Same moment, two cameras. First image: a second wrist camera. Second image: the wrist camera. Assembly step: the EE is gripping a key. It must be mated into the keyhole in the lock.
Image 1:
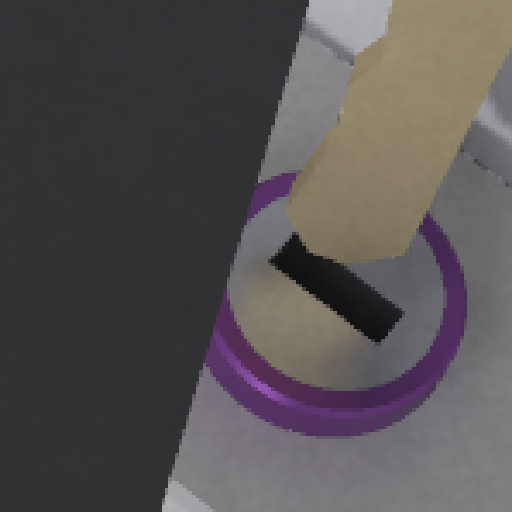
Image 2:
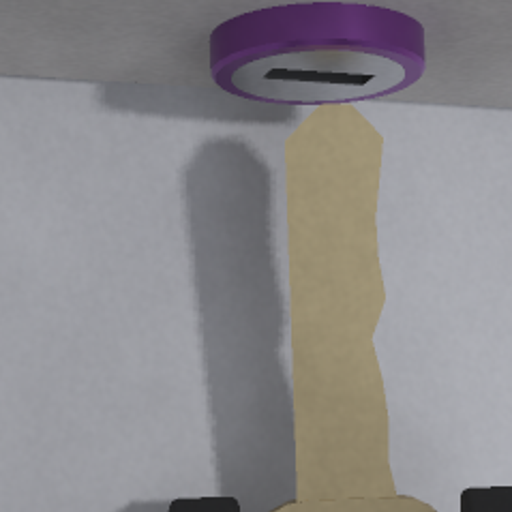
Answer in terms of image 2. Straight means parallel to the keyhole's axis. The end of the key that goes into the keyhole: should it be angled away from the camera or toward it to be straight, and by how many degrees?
Away from the camera, 9°

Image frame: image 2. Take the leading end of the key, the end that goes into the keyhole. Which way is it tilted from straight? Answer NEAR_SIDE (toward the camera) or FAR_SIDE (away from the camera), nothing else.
NEAR_SIDE

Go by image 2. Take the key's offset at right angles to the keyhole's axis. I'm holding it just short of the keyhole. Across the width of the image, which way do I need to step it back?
To the left.

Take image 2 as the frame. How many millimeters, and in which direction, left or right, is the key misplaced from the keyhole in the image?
1.3 mm, right

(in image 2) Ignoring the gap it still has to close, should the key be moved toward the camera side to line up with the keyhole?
Yes

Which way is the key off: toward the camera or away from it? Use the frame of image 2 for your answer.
Away from the camera, 1.9 mm.

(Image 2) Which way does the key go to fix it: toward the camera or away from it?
Toward the camera, 1.9 mm.
